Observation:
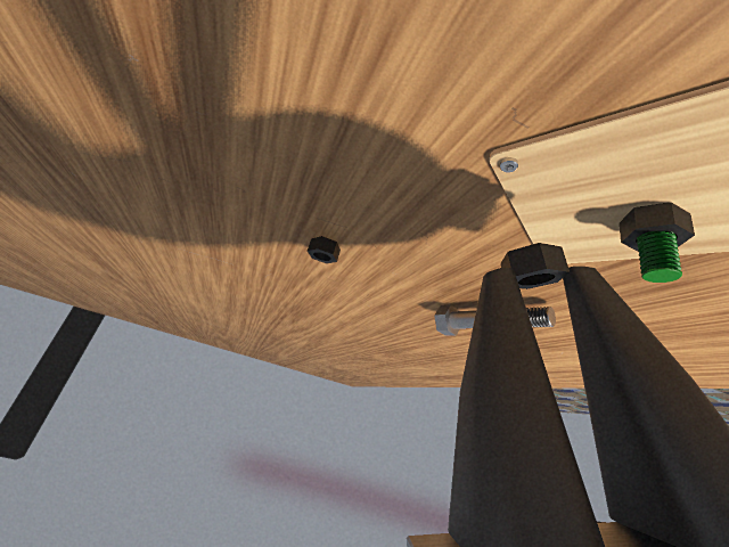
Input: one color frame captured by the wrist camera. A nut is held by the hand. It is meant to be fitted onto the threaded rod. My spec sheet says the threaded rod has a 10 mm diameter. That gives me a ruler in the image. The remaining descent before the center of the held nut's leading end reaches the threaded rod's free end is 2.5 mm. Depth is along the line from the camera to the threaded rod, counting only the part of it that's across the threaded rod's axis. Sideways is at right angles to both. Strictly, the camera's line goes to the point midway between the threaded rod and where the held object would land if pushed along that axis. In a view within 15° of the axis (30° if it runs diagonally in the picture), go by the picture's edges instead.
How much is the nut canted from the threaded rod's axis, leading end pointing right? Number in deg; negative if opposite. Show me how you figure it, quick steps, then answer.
Leading end at (529, 254)
10 mm back along its center line: (537, 284)
If it were straight, that would be at (528, 283)
The difference has a component of 8.0 px right
At about 3.62 px/mm, that's 8.0 / 3.62 = 2.2 mm
Its tail end leans asin(2.2 / 10) = 13° that way, so its leading end points left
Answer: -13

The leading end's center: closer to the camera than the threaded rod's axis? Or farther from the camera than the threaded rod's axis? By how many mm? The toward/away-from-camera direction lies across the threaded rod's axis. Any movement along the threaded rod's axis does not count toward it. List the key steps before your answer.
Leading end at (529, 254), threaded rod at (661, 276)
Gap along the axis ≈ 2.5 mm
Pushed straight on, it lands at (529, 247)
Its miss has a component of 33.3 px closer to the camera
Scale that way ≈ 1.49 px/mm
Offset = 33.3 / 1.49 = 22.3 mm
Answer: 22.3 mm closer

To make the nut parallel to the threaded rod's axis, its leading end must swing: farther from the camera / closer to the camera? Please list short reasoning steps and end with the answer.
Leading end at (529, 254)
10 mm back along its center line: (537, 284)
If it were straight, that would be at (528, 283)
The difference has a component of 2.5 px farther from the camera
At about 1.48 px/mm, that's 2.5 / 1.48 = 1.7 mm
Its tail end leans asin(1.7 / 10) = 10° that way, so its leading end points closer to the camera
Answer: farther

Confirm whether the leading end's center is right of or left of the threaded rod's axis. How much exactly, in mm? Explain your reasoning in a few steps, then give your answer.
Leading end at (529, 254), threaded rod at (661, 276)
Gap along the axis ≈ 2.5 mm
Pushed straight on, it lands at (529, 247)
Its miss has a component of 129.9 px left
Scale that way ≈ 3.83 px/mm
Offset = 129.9 / 3.83 = 33.9 mm
Answer: 33.9 mm left
